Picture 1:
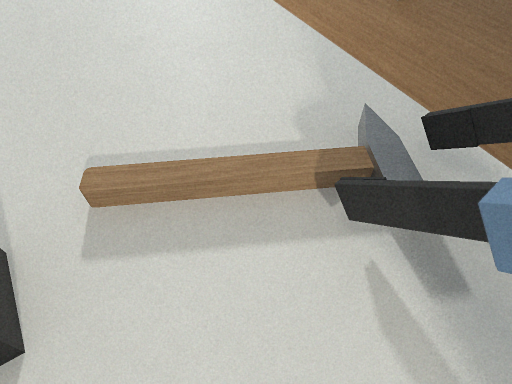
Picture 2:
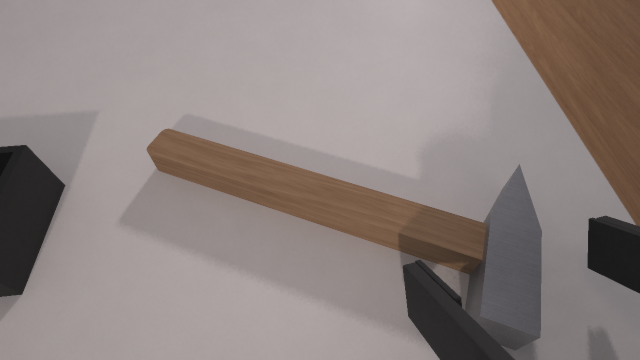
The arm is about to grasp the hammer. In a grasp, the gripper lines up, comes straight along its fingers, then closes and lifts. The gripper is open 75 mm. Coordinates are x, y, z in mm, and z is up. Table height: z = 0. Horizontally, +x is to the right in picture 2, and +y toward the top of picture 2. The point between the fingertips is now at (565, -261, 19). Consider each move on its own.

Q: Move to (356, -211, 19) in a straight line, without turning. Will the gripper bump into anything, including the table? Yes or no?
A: Yes

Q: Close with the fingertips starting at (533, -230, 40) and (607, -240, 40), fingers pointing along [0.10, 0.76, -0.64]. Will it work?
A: No.

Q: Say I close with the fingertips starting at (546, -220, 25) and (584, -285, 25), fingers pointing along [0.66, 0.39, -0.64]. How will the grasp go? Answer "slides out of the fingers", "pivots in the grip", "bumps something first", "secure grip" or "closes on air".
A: slides out of the fingers

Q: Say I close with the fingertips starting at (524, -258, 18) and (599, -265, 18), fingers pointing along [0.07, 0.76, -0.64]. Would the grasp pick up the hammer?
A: Yes

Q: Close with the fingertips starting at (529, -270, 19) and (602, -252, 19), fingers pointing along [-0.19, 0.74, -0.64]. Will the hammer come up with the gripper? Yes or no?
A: Yes

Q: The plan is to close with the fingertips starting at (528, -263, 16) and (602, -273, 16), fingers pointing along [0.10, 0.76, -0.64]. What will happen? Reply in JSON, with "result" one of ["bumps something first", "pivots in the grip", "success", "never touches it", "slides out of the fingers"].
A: {"result": "success"}

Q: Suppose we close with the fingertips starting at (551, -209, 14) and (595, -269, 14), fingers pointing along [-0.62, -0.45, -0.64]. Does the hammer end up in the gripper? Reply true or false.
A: true
